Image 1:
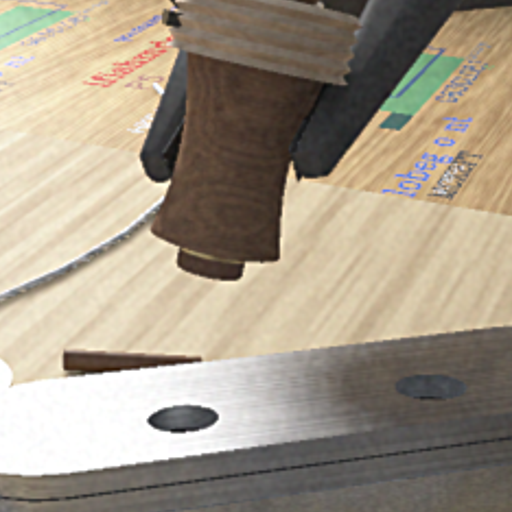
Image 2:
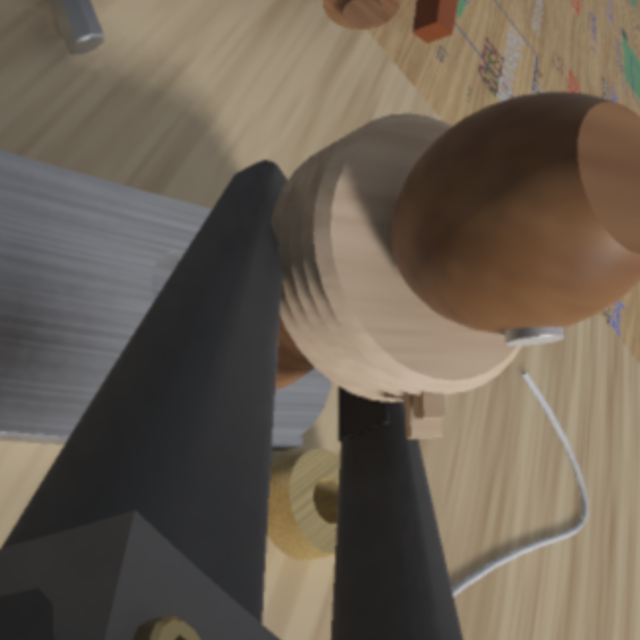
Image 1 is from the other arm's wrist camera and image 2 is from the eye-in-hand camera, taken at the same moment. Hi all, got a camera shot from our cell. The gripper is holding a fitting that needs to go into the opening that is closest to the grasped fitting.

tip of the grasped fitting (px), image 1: [208, 271]
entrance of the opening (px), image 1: [182, 418]
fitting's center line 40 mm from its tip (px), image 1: [256, 64]
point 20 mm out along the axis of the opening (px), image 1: [177, 323]
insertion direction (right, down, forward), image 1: [0.06, 0.91, 0.40]
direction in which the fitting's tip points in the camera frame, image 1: [-0.20, 0.91, 0.36]
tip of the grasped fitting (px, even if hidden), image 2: [241, 315]
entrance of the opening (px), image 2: [181, 286]
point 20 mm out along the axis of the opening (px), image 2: [250, 272]
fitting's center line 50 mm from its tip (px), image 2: [435, 249]
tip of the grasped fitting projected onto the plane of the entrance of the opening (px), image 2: [144, 329]
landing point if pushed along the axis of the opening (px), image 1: [214, 396]
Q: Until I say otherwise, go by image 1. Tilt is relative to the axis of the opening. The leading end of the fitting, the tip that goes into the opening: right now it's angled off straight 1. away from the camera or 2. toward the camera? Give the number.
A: 2
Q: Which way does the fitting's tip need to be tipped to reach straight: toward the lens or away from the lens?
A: Away from the lens, by 2°.
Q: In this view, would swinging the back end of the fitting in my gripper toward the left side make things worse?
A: No
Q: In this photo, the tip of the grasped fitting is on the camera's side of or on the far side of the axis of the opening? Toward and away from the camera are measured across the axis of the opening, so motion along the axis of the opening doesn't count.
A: far side
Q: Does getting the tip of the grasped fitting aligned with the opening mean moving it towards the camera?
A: yes
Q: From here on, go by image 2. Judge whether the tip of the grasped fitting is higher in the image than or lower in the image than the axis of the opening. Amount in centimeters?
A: lower, 0.71 cm
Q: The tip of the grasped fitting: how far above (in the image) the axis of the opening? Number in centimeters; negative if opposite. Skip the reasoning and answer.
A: -0.71
